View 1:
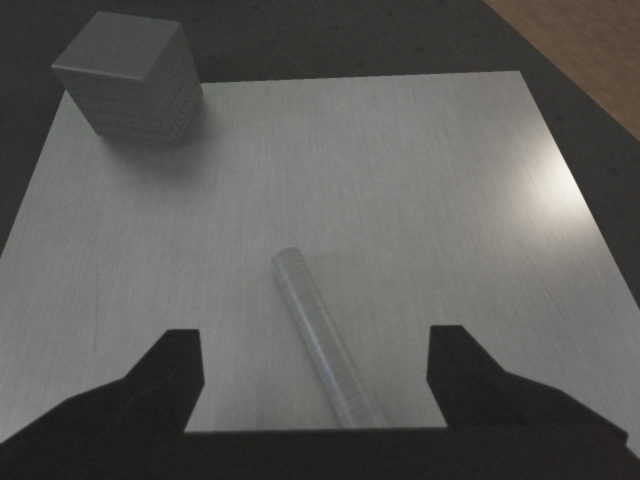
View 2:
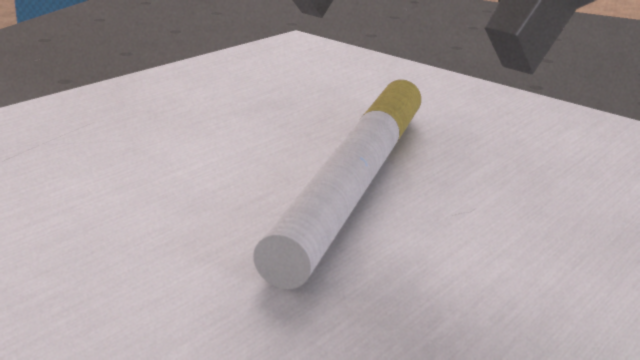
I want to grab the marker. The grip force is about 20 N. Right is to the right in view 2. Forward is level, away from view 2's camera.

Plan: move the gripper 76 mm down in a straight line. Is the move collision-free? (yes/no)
no
